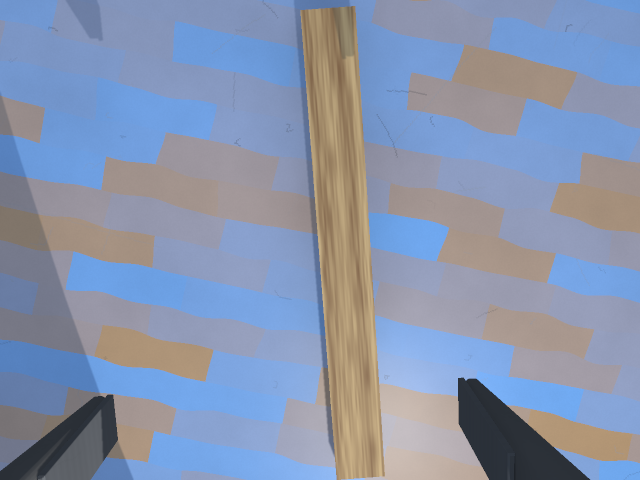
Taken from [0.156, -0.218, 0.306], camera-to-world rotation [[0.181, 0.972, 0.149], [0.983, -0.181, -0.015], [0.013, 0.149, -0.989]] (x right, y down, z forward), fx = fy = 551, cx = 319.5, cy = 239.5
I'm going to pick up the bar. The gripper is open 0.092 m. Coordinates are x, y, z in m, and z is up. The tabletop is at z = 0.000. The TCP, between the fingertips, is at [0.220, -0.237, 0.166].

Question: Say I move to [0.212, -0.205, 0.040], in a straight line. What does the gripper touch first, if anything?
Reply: Nothing
